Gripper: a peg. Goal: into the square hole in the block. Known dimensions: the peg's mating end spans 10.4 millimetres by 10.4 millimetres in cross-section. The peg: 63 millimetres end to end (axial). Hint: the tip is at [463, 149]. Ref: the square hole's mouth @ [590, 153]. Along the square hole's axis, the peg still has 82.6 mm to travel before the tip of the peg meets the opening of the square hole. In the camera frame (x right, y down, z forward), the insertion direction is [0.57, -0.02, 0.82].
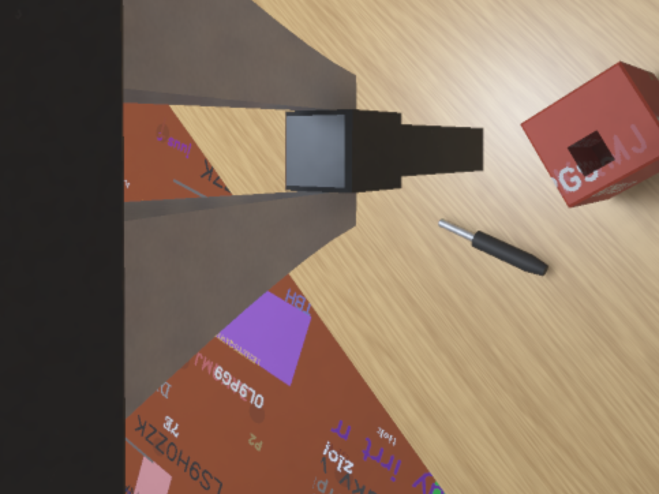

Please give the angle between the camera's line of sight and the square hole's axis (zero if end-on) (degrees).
15°
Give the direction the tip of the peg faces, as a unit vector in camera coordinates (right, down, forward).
[0.57, -0.02, 0.82]
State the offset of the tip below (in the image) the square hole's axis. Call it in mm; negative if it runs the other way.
-2.0
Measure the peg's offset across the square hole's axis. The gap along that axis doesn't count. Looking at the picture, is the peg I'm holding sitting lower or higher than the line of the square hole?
higher
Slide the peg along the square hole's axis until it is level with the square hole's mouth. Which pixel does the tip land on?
[566, 148]
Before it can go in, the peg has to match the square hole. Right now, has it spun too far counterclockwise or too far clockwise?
clockwise
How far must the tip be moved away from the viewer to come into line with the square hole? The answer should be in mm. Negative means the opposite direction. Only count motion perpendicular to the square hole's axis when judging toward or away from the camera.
-7.8
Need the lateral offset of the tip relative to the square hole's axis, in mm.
8.0 mm
